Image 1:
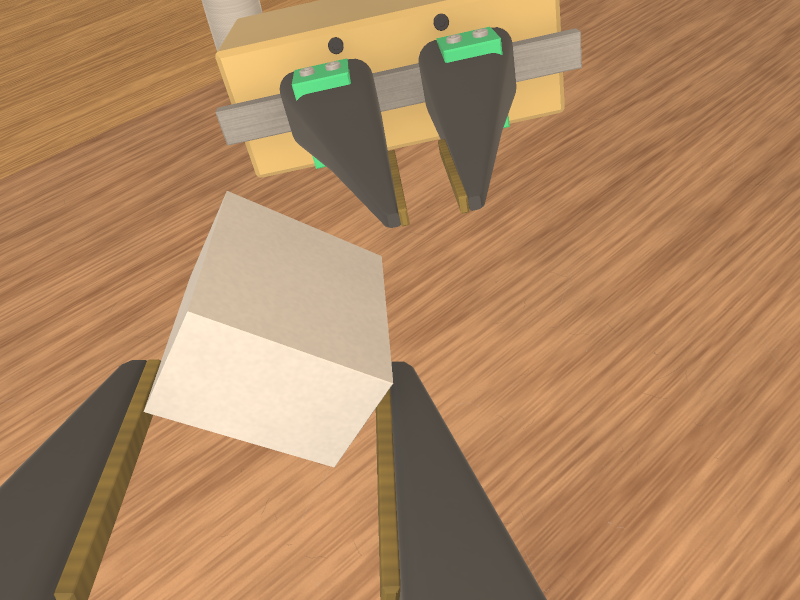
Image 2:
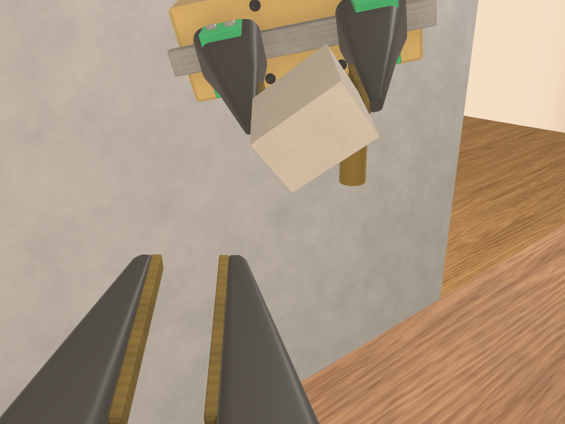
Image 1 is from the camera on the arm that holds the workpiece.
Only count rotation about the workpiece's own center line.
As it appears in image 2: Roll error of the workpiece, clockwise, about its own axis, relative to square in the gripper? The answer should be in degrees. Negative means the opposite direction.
-26
